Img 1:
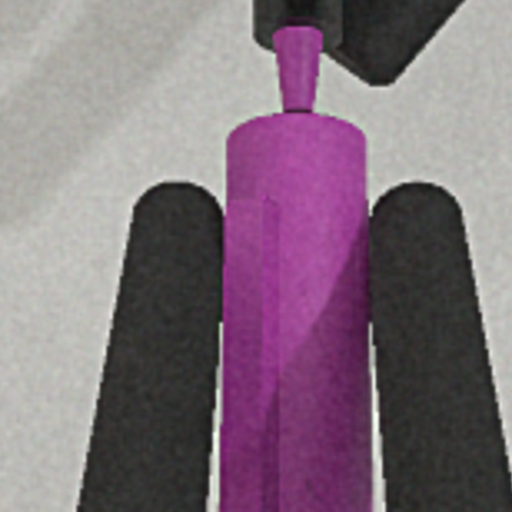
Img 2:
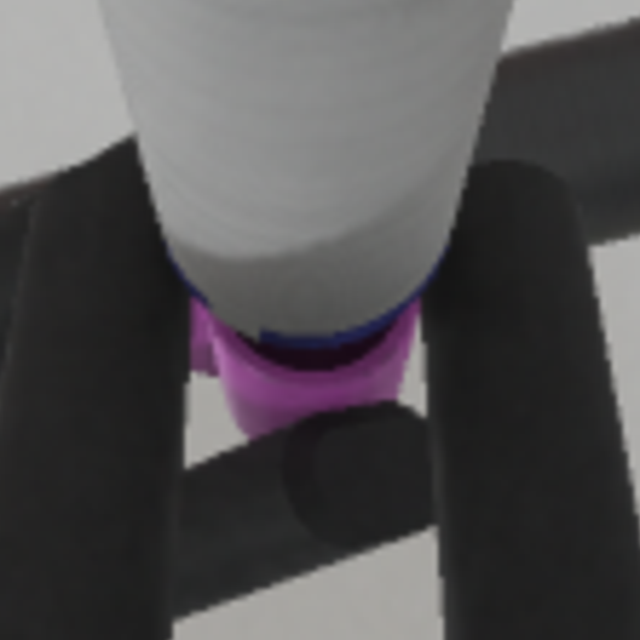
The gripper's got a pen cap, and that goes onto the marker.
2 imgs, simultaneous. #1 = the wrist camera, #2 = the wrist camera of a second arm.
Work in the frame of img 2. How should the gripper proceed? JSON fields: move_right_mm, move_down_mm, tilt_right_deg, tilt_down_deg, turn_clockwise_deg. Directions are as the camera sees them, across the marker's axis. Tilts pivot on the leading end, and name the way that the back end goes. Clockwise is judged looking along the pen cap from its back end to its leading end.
{"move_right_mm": -0.3, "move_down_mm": 0.2, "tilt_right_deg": 0, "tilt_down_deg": 0, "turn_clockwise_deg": 0}
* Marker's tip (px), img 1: (298, 113)
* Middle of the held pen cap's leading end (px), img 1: (296, 138)
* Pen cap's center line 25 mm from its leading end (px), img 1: (296, 441)
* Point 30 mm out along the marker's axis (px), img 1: (297, 480)
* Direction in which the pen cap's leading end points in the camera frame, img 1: [0.02, -0.92, 0.40]
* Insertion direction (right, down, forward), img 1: [0.02, -0.92, 0.40]
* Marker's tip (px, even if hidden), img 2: (306, 276)
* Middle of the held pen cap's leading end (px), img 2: (312, 279)
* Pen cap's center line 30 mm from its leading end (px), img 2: (311, 361)
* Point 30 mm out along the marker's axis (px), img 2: (306, 359)
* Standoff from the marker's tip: 2 mm
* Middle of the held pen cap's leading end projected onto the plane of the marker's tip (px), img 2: (312, 272)
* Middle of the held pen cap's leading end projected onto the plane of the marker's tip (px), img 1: (296, 115)
